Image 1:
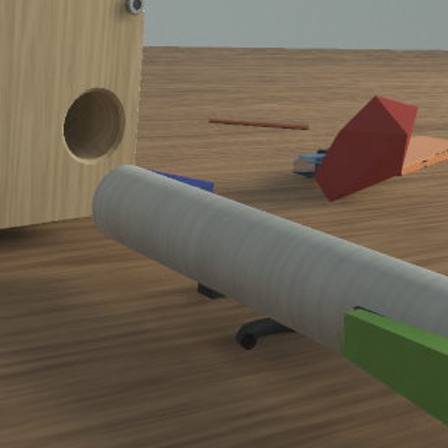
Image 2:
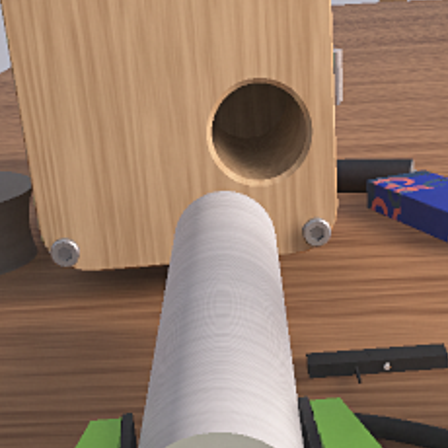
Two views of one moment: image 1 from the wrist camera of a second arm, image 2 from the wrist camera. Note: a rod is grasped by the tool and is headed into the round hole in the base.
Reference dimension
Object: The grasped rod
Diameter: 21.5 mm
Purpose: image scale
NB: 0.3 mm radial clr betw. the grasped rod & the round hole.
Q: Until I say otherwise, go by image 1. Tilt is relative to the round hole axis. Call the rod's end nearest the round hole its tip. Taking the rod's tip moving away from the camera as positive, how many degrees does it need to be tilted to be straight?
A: -2°
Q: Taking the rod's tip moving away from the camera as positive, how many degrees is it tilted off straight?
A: 2°
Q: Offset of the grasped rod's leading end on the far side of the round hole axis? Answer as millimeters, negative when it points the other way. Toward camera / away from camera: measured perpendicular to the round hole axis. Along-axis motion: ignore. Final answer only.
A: -4.6
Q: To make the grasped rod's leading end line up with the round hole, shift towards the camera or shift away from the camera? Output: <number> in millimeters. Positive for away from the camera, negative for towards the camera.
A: +4.6
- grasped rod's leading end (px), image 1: [123, 202]
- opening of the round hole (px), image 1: [94, 126]
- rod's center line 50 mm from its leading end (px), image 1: [249, 255]
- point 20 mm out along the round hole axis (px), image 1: [134, 138]
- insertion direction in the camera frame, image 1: [-0.56, -0.15, 0.82]
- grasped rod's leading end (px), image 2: [225, 241]
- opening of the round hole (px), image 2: [259, 133]
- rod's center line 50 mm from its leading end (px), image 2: [223, 327]
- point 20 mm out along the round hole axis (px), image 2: [266, 152]
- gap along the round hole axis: 29.4 mm
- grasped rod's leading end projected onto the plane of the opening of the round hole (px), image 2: [220, 205]
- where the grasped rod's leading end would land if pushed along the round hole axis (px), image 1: [64, 178]
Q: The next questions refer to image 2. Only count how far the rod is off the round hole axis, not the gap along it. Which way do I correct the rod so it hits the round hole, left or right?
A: right
